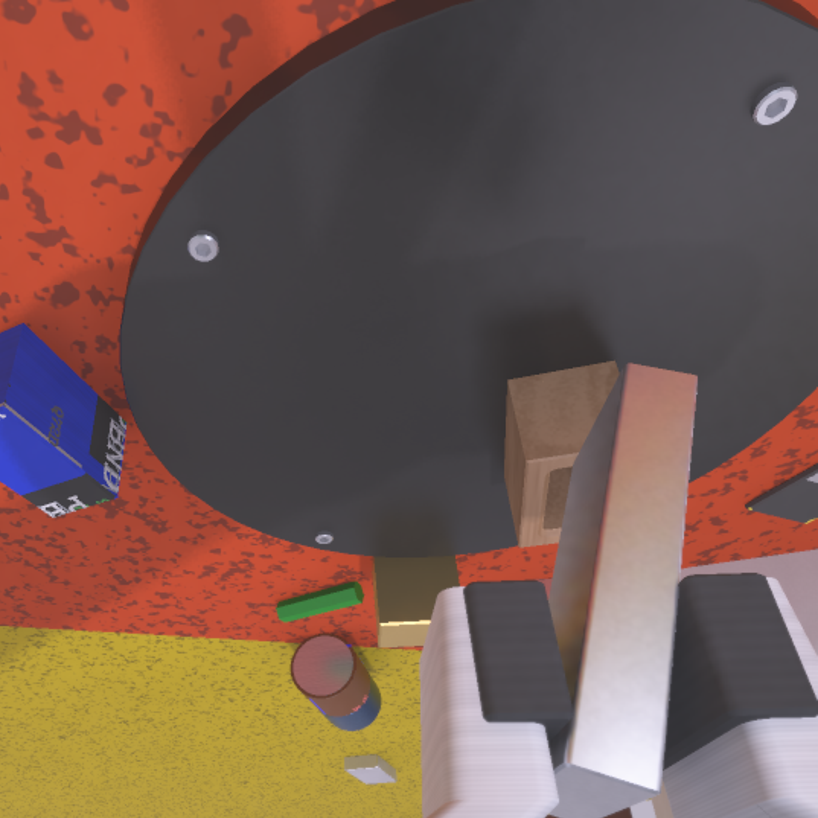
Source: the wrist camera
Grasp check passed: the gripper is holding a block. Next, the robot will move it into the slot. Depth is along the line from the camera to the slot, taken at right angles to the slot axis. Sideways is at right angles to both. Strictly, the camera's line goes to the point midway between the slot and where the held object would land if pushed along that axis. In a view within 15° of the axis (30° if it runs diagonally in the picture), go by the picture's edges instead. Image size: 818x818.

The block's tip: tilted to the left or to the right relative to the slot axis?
Right
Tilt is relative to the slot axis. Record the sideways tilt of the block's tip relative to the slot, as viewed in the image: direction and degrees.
Right, 18°
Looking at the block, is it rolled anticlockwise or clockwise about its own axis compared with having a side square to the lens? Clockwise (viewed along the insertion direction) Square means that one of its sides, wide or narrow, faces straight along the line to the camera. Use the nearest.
Clockwise
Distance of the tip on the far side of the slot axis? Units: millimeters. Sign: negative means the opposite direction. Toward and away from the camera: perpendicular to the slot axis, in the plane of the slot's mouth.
-39
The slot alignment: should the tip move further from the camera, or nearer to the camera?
Further
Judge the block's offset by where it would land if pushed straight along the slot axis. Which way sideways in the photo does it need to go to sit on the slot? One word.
left
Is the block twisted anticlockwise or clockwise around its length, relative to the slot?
Clockwise
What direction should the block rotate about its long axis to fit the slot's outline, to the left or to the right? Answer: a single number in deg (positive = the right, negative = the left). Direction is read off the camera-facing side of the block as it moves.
-11
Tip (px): (628, 424)
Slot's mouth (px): (573, 502)
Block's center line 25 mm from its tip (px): (607, 577)
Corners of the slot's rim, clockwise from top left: (552, 473), (609, 464), (592, 528), (543, 535)
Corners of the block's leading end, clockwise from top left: (626, 360), (700, 374), (631, 477), (572, 464)
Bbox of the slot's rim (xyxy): [543, 464, 609, 535]
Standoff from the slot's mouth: 13 mm
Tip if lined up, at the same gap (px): (588, 558)
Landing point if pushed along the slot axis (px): (607, 358)
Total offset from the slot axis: 41 mm
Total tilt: 20°
